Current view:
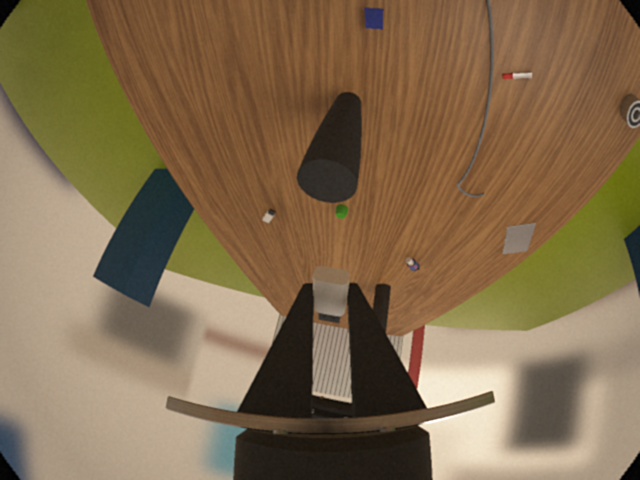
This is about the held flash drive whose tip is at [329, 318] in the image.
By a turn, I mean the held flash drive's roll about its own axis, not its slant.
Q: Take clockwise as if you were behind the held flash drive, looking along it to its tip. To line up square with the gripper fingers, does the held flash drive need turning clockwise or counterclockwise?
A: Counterclockwise
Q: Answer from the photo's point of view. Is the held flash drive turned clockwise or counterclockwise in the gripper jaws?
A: Clockwise
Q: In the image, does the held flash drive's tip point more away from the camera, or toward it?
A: Away
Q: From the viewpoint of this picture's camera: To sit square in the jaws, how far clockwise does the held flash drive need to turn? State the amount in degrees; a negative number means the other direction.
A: -12.3
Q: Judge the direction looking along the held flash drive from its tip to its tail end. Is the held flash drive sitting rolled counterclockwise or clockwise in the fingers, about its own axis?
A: Counterclockwise
